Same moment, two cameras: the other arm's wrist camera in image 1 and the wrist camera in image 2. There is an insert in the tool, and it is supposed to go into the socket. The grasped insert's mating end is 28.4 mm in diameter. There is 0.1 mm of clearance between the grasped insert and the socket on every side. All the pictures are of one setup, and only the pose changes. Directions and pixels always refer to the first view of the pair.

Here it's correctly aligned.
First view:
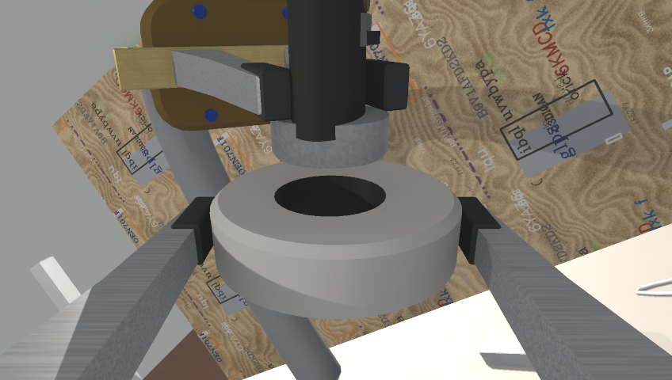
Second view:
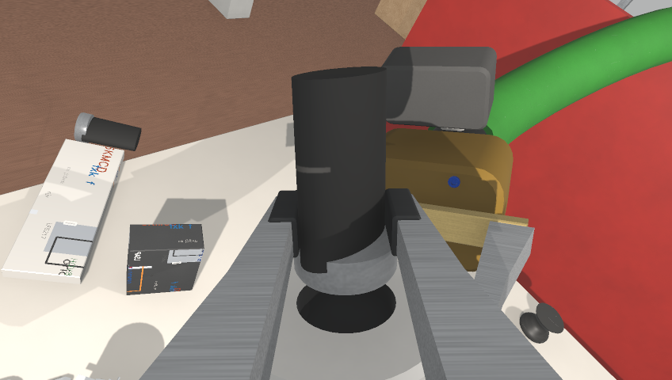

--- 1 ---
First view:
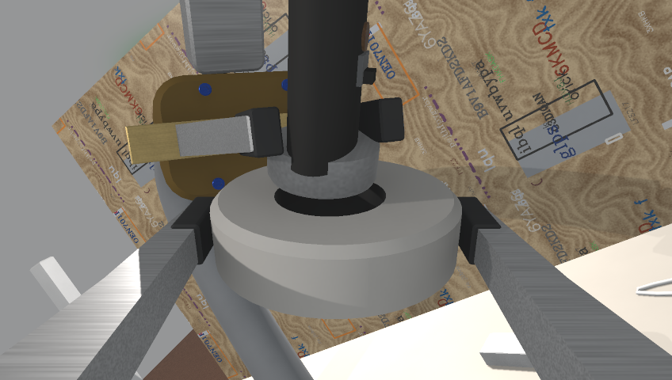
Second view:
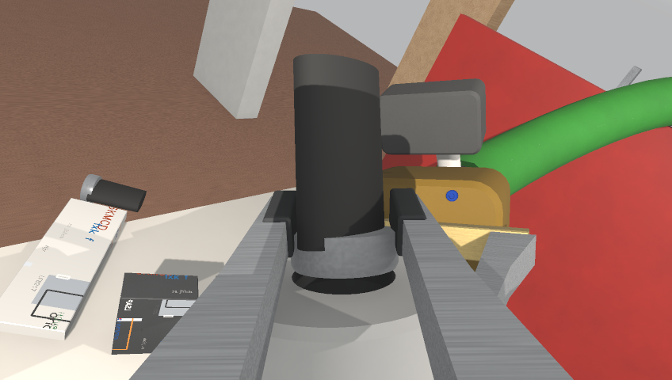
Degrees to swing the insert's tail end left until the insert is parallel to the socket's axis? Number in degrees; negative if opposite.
3
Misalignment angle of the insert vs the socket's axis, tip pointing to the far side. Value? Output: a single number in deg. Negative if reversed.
6
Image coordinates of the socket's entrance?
(330, 193)
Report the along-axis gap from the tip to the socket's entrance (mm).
3.8 mm

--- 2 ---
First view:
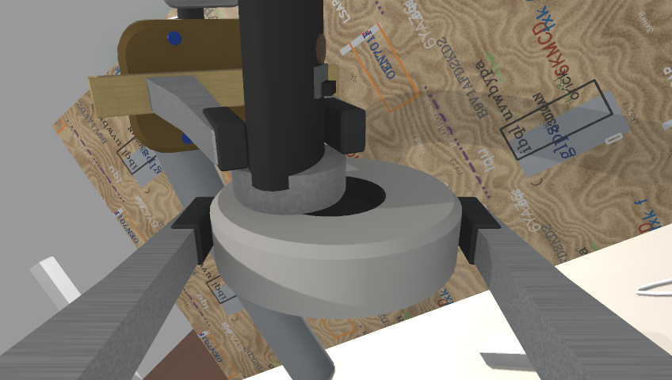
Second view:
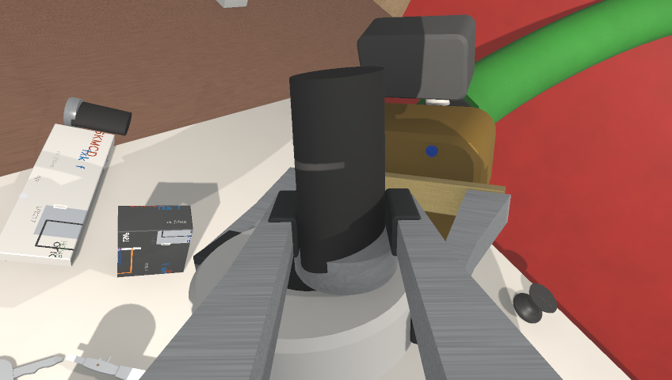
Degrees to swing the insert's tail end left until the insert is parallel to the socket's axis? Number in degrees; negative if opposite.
1
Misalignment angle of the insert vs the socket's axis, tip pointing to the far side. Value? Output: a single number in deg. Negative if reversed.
1
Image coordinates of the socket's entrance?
(330, 193)
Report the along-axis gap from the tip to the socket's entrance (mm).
0.5 mm

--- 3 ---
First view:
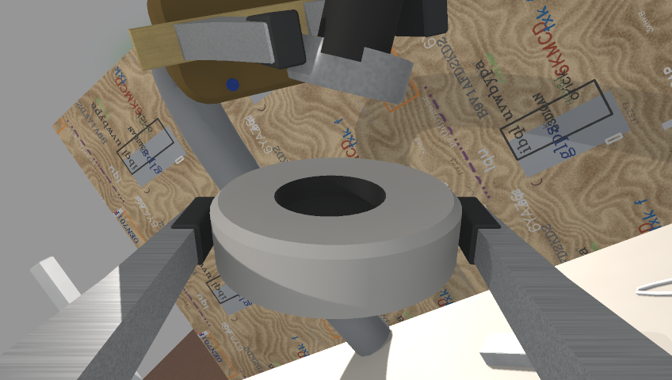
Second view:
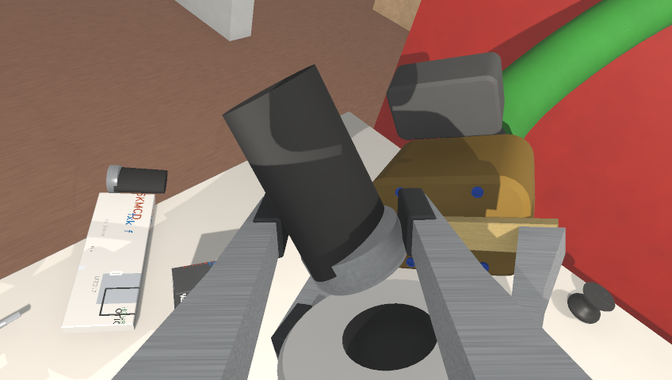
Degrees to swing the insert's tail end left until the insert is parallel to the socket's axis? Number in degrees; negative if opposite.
13
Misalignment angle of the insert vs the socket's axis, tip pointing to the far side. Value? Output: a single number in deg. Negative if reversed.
-6
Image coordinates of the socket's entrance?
(330, 193)
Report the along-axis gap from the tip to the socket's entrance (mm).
25.7 mm

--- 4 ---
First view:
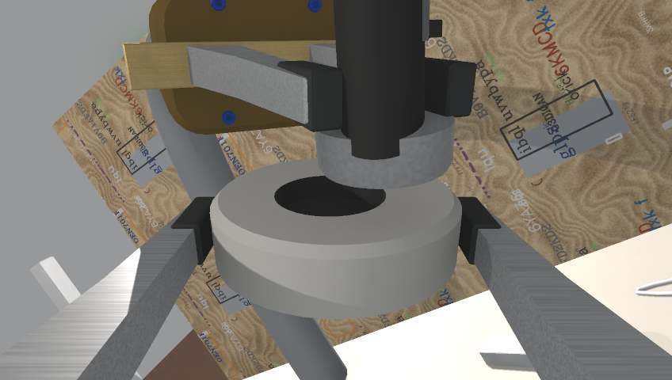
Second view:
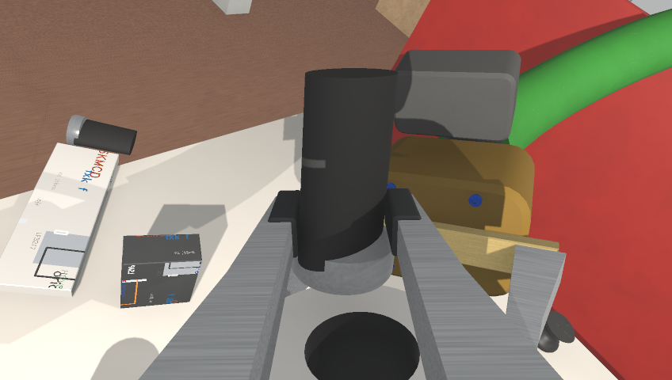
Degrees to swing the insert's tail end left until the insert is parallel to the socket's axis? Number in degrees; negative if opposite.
-4
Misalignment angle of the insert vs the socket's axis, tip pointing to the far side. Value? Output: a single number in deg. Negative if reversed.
3
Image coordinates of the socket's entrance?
(330, 193)
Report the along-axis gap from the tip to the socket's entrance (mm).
12.5 mm

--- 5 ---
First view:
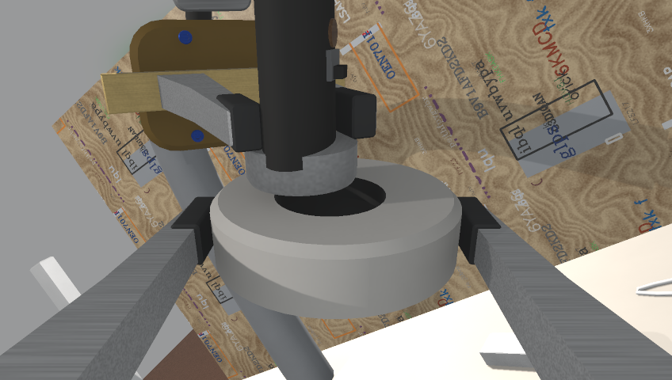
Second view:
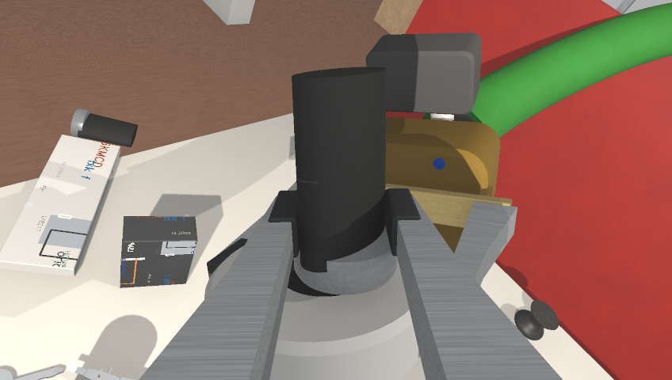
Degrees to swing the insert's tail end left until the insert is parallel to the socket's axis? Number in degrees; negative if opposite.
0
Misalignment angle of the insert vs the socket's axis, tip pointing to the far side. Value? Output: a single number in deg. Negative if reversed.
0
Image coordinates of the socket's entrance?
(330, 193)
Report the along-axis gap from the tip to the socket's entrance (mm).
3.6 mm
